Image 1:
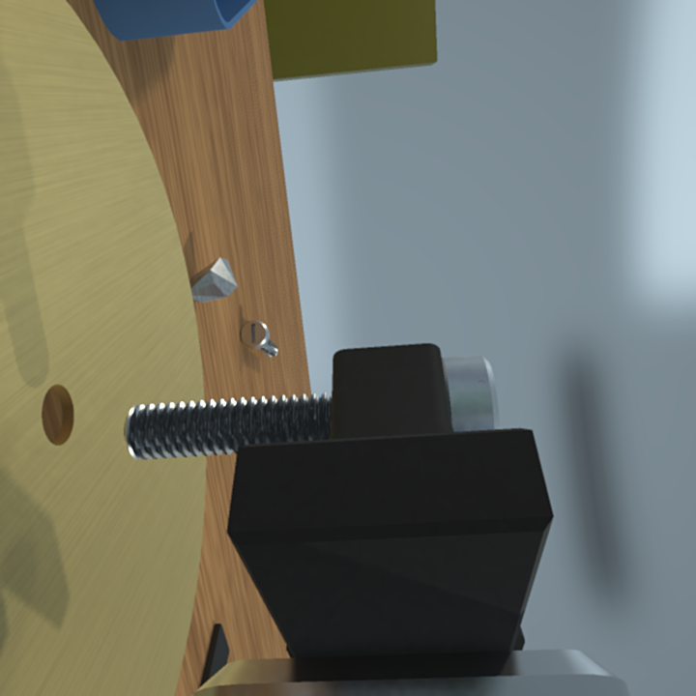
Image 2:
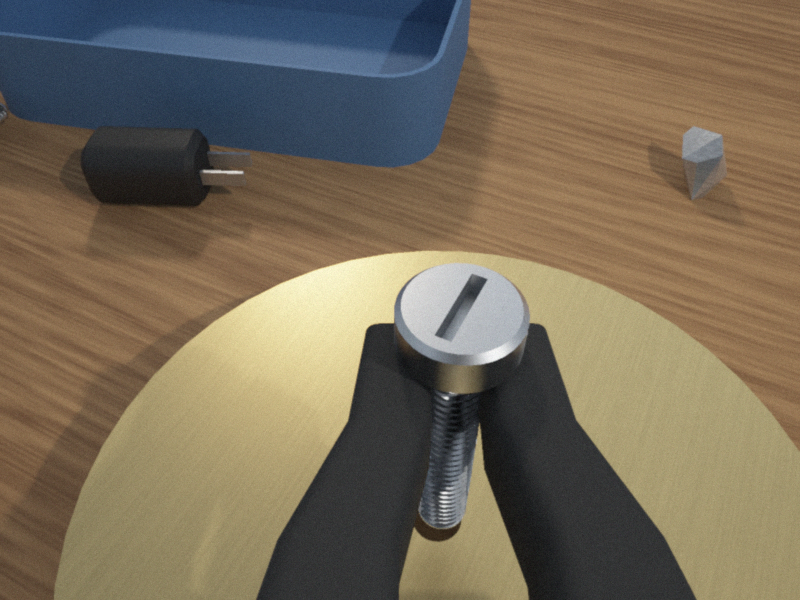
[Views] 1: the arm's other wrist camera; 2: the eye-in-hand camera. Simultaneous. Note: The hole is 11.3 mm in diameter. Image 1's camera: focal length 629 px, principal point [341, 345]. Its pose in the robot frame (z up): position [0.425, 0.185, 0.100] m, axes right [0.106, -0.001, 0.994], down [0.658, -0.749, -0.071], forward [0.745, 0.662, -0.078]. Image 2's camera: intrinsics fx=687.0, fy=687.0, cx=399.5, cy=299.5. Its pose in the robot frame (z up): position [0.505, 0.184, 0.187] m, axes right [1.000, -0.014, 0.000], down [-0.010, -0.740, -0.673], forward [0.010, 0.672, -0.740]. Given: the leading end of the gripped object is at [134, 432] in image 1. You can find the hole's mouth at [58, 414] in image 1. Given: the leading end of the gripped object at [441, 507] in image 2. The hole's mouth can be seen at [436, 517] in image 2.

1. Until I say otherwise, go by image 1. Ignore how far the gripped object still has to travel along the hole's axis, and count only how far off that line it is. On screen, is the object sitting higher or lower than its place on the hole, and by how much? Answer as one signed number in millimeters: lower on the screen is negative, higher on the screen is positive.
-4.0 mm

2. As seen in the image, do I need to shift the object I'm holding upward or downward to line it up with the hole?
upward
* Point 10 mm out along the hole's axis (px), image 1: [111, 411]

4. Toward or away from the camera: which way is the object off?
Toward the camera
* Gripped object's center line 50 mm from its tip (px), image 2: [456, 359]
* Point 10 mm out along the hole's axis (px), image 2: [438, 497]
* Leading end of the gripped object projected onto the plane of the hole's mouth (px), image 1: [50, 437]
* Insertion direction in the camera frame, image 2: [0.00, 0.67, 0.74]
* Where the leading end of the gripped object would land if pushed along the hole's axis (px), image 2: [438, 538]
